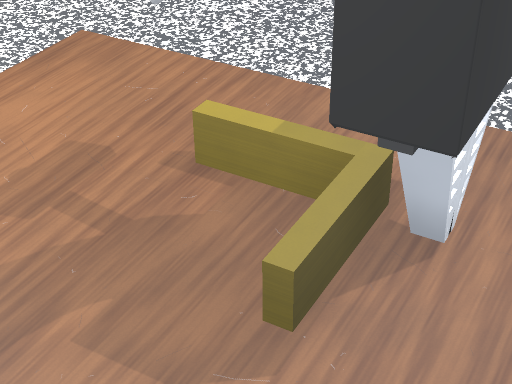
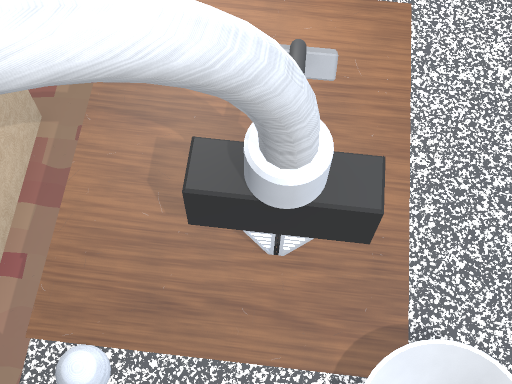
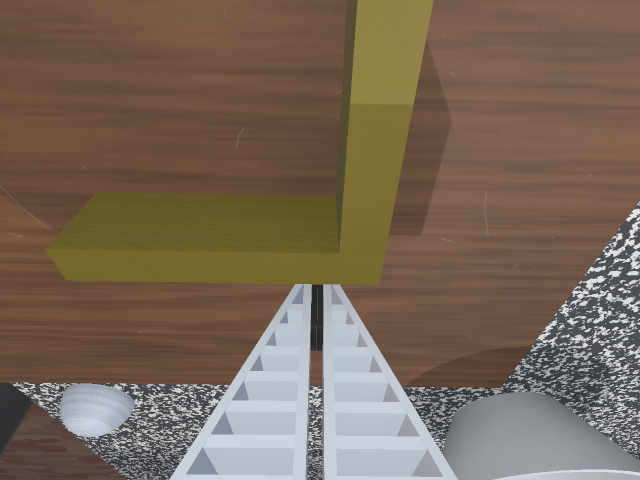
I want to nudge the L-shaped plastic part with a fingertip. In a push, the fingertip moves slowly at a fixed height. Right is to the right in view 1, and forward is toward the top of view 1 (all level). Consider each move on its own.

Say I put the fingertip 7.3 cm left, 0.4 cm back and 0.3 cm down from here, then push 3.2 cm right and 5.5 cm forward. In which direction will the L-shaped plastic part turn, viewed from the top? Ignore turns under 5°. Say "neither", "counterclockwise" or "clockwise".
neither

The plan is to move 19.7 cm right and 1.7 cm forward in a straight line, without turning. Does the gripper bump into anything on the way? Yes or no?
Yes

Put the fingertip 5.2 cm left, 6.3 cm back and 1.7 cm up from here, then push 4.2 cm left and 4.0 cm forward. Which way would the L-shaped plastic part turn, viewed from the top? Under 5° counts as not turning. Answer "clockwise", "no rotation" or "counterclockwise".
clockwise

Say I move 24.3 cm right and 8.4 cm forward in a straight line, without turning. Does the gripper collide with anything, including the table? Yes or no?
Yes

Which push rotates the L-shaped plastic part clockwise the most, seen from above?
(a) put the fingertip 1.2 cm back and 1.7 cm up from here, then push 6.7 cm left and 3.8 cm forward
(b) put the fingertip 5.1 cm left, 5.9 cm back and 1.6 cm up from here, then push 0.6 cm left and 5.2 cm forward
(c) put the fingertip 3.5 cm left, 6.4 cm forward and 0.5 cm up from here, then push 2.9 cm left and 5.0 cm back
(b)

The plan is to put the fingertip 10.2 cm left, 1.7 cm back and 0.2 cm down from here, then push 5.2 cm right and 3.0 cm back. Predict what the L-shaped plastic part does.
It slides, and turns counterclockwise by about 25° (seen from above).

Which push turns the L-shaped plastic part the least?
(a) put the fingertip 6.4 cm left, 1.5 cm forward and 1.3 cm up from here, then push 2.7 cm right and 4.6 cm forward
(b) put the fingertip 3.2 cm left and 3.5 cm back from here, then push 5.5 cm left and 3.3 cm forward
(a)

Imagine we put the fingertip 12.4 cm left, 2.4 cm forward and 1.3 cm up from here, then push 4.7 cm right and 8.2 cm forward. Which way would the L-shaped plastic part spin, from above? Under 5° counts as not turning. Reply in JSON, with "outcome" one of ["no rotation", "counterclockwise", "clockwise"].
{"outcome": "clockwise"}

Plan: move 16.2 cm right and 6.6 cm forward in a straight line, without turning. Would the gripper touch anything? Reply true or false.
true

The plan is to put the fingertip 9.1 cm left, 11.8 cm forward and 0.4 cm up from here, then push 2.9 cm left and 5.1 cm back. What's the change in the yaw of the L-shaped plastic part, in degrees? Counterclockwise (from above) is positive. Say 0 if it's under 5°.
22

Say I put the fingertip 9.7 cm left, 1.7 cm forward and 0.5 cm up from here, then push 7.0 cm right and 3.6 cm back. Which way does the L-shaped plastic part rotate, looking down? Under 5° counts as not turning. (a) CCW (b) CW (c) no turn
a

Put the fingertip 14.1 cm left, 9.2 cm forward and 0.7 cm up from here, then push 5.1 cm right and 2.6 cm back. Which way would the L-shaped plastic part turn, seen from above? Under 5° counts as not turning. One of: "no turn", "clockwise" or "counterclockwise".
clockwise
